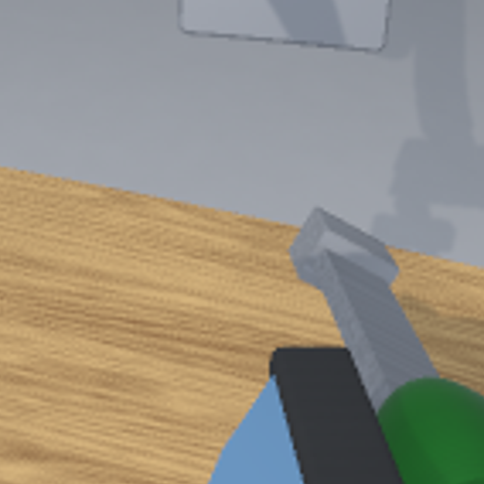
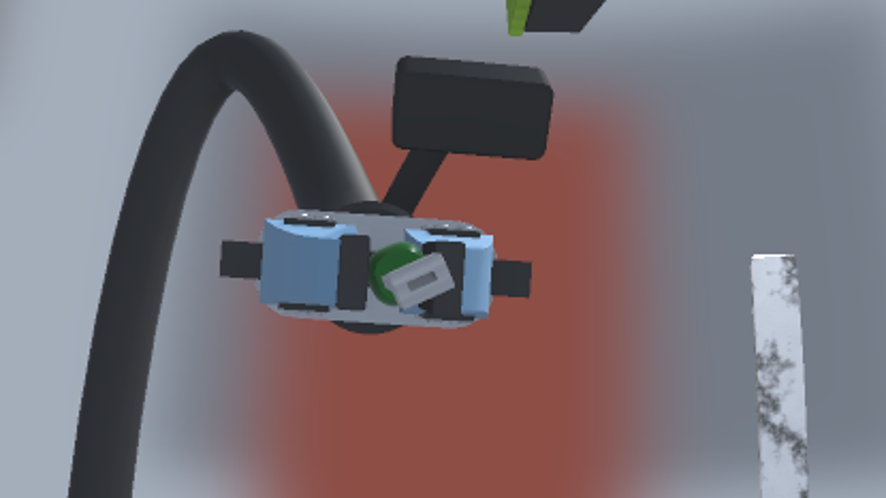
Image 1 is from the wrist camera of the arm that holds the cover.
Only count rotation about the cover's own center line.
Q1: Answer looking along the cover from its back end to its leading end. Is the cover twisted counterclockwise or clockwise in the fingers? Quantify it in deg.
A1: 28 deg clockwise

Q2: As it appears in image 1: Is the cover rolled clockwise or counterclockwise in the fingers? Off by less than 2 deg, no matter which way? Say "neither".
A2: Clockwise

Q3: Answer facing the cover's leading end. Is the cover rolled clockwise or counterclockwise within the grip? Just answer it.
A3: Counterclockwise

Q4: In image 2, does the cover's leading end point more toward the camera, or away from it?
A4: Toward
